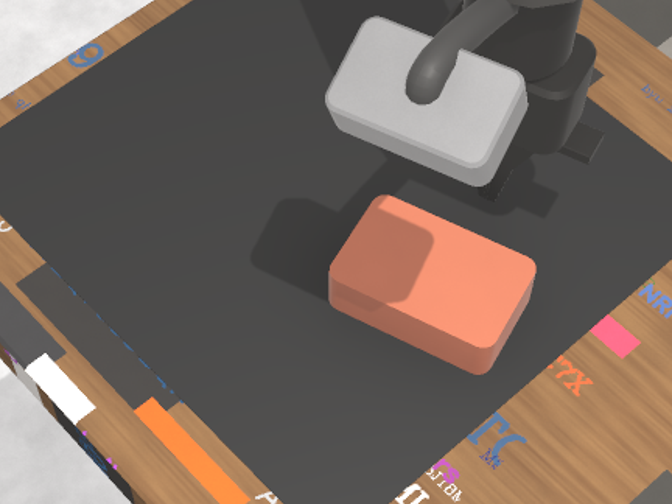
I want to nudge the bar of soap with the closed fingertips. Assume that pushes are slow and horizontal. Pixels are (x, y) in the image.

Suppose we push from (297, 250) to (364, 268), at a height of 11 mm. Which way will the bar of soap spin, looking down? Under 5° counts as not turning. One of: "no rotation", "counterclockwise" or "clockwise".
no rotation

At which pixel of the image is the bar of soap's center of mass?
(430, 283)

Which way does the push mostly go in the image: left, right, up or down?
right
